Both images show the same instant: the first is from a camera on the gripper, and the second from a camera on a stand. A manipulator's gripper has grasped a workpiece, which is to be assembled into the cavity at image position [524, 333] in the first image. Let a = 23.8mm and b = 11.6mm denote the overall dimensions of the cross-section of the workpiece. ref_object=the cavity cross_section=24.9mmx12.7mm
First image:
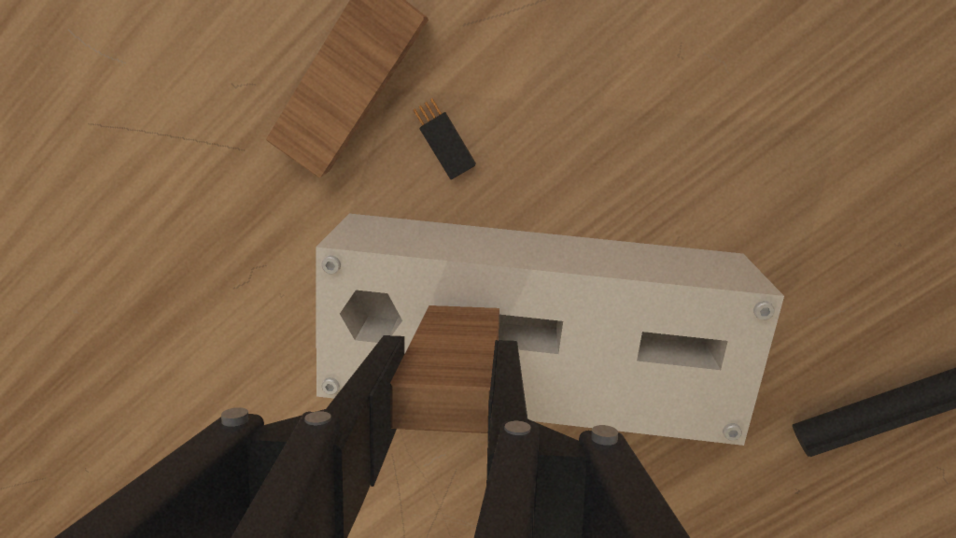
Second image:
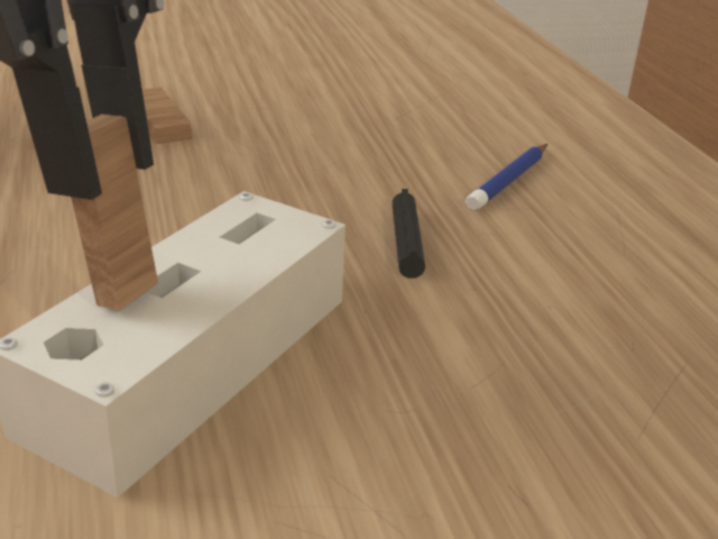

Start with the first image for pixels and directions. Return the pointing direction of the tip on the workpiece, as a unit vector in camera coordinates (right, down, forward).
[0.06, -0.21, 0.98]

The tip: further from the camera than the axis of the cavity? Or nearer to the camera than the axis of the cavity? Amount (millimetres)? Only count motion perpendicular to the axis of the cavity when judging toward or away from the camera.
2.7 mm nearer

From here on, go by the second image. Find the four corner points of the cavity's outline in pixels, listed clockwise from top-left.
(137, 288), (177, 262), (201, 271), (161, 298)

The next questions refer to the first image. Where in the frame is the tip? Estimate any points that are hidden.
(463, 322)

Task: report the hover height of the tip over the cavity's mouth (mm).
2.6

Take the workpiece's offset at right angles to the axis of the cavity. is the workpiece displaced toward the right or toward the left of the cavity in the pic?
toward the left

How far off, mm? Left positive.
21.1 mm

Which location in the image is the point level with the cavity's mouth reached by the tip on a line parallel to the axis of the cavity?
(464, 319)

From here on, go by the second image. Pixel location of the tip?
(128, 295)

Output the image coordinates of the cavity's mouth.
(170, 279)

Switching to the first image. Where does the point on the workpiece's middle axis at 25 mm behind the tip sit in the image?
(457, 346)

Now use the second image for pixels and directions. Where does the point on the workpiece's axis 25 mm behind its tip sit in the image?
(116, 237)

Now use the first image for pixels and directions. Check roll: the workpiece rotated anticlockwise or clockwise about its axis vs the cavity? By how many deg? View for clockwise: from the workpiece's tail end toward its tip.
4 deg anticlockwise

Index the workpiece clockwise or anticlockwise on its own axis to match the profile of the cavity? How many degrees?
4 deg clockwise

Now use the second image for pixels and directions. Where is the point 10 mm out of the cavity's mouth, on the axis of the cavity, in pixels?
(168, 258)

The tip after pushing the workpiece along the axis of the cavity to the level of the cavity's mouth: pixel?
(129, 300)

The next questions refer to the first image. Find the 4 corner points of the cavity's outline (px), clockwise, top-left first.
(490, 313), (563, 321), (558, 354), (487, 346)

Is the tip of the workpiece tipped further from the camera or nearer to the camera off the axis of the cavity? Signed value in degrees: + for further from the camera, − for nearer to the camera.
+8

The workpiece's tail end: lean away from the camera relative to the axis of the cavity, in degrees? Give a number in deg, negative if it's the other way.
-8

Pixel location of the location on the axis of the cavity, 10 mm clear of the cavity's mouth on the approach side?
(524, 347)

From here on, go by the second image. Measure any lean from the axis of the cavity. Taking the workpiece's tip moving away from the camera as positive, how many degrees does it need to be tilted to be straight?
6°

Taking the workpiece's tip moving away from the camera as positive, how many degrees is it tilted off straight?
-6°

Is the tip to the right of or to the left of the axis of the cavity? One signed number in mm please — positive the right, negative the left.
-16.8

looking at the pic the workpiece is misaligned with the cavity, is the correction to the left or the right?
to the right
